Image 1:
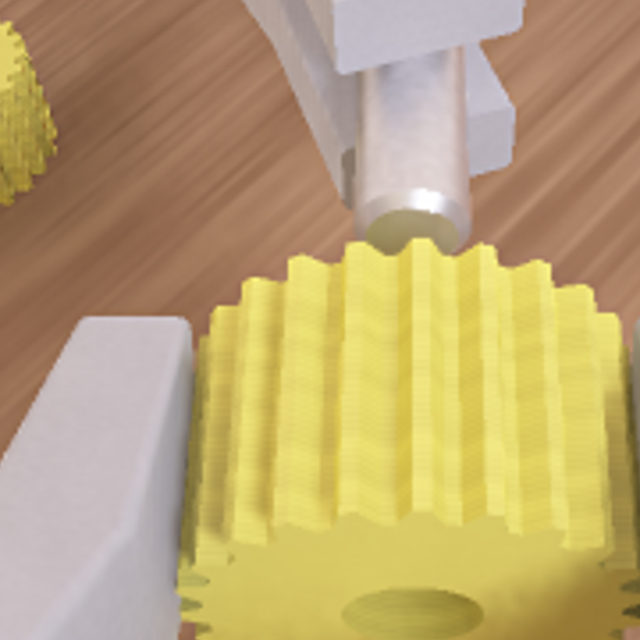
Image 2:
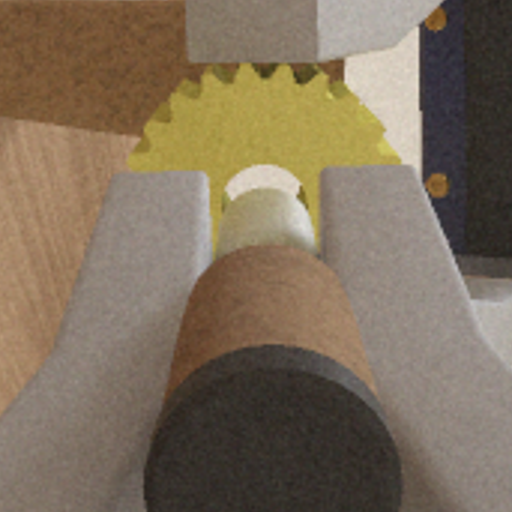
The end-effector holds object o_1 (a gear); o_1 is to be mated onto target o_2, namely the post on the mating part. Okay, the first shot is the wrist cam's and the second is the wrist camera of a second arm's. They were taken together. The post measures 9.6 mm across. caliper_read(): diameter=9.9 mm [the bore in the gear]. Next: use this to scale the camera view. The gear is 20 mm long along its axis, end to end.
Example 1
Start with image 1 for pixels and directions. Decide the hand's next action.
It's lined up and straight, so guide it straight on.
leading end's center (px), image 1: (413, 369)
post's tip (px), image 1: (412, 237)
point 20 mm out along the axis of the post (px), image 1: (412, 453)
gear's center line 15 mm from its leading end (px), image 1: (413, 549)
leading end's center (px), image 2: (264, 207)
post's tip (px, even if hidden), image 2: (265, 231)
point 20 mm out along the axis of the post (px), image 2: (264, 197)
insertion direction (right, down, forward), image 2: [0.00, 0.13, -0.99]
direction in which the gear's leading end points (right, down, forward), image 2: [0.01, 0.13, -0.99]
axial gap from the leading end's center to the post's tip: 0.0127 m
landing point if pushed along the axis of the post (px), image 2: (265, 230)
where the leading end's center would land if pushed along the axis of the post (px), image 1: (413, 237)

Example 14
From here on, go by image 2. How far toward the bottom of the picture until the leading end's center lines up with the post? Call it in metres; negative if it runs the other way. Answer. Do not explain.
0.0001
